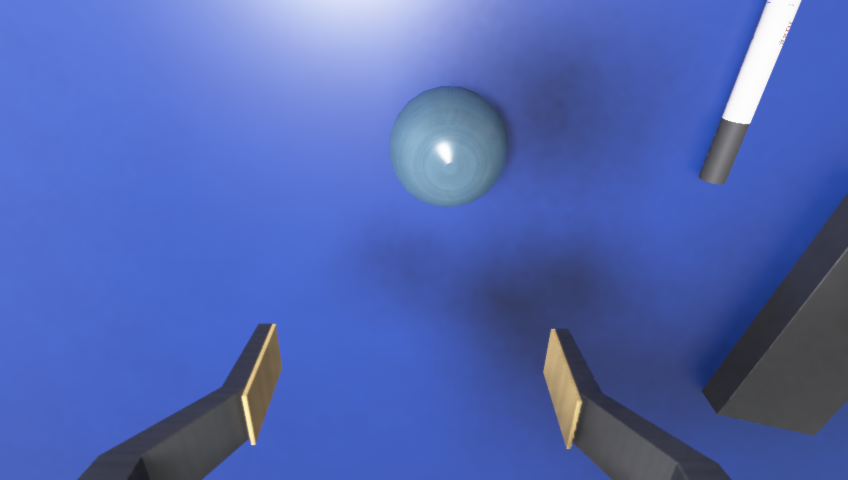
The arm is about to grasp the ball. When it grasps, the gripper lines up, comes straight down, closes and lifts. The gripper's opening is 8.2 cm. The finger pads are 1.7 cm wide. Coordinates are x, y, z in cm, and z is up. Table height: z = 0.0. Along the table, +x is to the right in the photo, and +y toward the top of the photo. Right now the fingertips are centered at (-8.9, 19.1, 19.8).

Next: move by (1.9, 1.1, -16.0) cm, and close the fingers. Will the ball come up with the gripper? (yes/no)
yes

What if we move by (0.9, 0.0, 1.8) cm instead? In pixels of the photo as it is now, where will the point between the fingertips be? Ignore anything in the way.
(444, 392)

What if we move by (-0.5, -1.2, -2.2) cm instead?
(401, 333)
